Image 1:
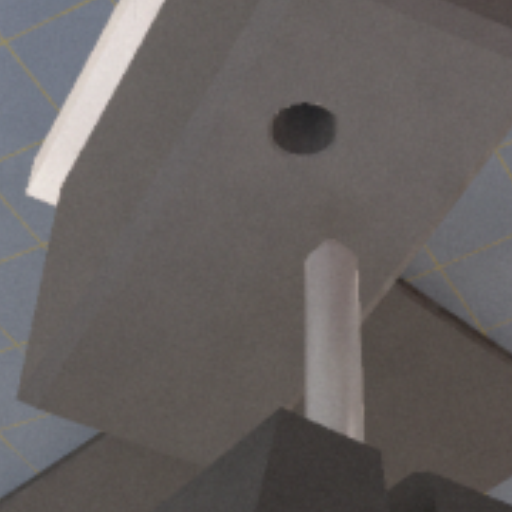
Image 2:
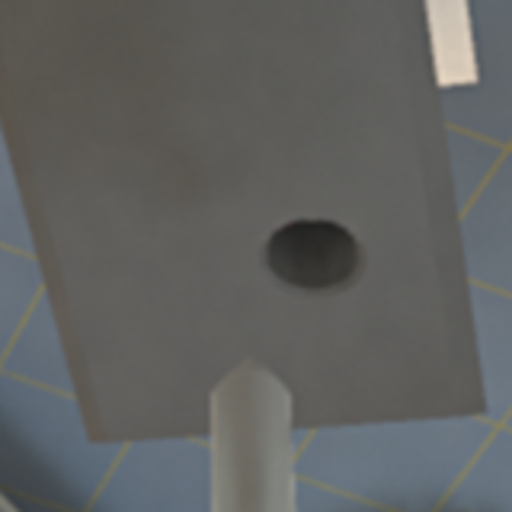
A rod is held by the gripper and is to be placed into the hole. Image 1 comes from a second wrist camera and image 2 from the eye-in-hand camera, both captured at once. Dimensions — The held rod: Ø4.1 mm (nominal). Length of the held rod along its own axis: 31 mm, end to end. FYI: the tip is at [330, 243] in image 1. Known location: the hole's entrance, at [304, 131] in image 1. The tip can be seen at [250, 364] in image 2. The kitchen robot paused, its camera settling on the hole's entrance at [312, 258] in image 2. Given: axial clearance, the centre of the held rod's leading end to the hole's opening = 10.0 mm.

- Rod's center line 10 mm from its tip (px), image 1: [333, 332]
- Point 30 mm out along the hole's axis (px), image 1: [310, 396]
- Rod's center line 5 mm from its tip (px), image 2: [252, 437]
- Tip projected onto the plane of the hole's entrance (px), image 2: [246, 233]
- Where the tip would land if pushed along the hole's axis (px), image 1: [327, 166]
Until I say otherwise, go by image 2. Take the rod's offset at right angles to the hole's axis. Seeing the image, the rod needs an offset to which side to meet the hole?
The right
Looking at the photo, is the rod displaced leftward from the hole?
Yes
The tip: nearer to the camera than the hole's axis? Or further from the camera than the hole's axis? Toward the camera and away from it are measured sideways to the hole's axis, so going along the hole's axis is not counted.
Nearer
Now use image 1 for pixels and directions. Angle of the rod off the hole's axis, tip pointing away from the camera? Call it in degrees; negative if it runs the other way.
-1
